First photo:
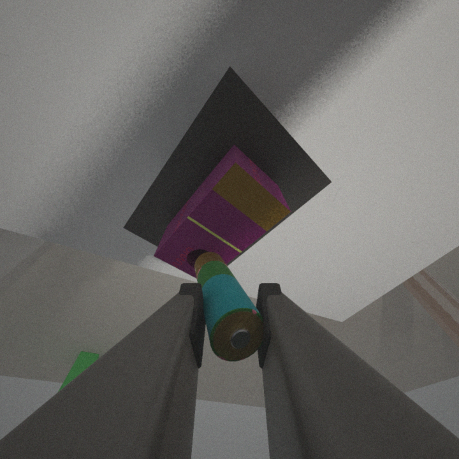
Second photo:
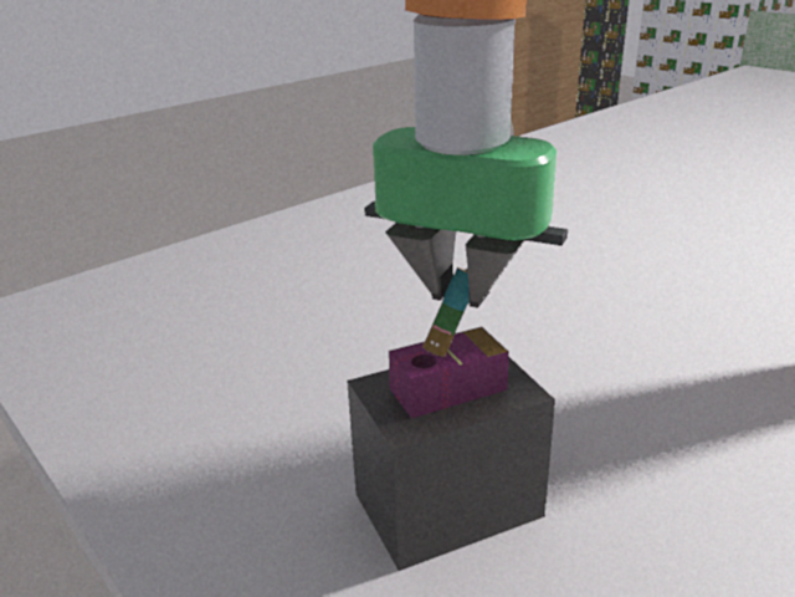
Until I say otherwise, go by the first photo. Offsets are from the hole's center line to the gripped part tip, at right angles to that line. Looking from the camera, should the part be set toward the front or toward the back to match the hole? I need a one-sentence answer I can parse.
It should be set toward the back.

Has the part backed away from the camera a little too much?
No

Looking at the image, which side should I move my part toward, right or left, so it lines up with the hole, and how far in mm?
Left, 5 mm

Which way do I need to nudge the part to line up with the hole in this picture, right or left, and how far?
Left, 5 mm

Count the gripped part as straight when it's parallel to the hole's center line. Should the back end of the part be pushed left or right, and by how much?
Left, 10°

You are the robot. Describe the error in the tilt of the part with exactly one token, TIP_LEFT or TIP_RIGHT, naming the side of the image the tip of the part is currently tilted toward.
TIP_LEFT

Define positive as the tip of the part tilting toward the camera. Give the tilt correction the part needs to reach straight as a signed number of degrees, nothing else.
29
